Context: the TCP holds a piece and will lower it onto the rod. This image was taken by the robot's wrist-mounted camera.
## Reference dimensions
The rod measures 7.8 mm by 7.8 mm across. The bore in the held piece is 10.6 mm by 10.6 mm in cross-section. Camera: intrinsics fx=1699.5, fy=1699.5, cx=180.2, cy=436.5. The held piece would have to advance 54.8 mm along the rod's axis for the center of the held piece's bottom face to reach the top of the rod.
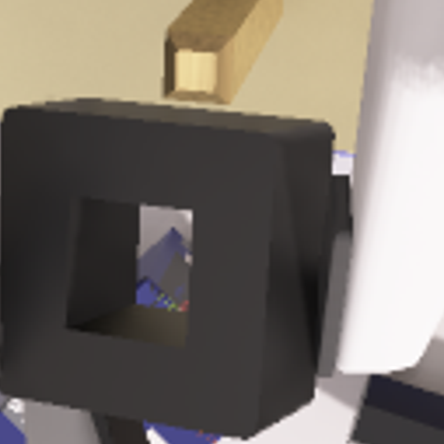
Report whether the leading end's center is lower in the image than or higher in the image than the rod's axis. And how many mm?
lower, 2.8 mm
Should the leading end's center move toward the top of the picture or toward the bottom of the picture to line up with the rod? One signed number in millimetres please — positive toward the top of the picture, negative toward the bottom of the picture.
2.8
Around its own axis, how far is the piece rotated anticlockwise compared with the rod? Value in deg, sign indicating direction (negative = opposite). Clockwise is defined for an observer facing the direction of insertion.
3
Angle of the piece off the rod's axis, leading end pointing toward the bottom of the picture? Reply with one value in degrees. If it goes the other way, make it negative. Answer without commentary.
9
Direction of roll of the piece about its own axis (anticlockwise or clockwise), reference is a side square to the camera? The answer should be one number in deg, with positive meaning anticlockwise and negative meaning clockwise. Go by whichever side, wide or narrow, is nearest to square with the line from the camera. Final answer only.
-23
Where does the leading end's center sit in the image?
x=195, y=250
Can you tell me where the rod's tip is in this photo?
x=195, y=71
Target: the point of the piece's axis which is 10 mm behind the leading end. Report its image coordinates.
x=140, y=267
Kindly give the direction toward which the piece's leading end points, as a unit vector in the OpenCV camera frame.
[0.44, -0.23, 0.87]
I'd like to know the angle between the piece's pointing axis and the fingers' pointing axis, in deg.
51°
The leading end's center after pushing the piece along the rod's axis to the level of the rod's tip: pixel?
x=270, y=98
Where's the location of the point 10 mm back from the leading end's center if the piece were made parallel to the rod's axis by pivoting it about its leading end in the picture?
x=175, y=289
